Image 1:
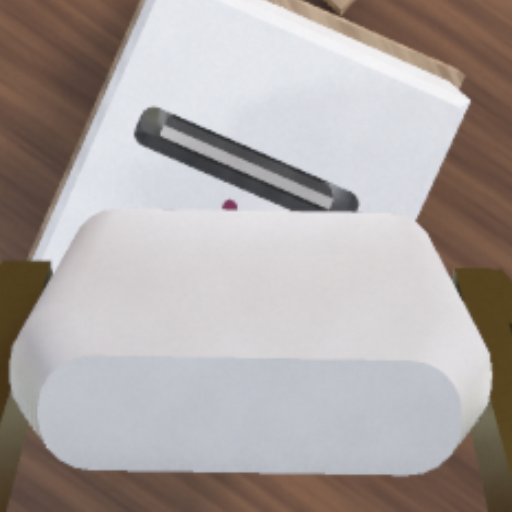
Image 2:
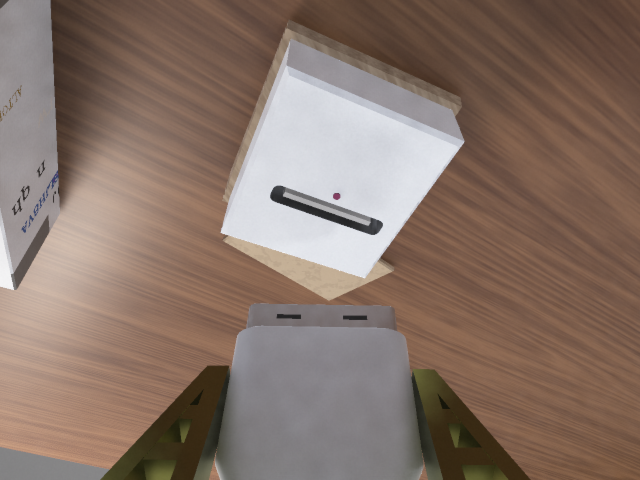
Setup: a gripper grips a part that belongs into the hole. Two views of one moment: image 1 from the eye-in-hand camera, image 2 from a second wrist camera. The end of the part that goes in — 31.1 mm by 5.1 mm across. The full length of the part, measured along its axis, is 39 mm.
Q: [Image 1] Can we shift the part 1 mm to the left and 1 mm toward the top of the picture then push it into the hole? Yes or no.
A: No. That move goes the wrong way. Turn the part 23° clockwise, as seen from its back end. Move the part 1 mm to the left and 1 mm toward the bottom of the picture. Then slide it straight in.
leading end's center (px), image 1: [253, 234]
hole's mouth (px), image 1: [246, 168]
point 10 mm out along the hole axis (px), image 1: [245, 188]
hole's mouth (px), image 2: [327, 211]
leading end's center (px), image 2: [322, 311]
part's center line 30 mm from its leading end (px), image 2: [319, 451]
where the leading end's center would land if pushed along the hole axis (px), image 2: [323, 215]
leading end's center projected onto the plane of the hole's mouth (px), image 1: [254, 159]
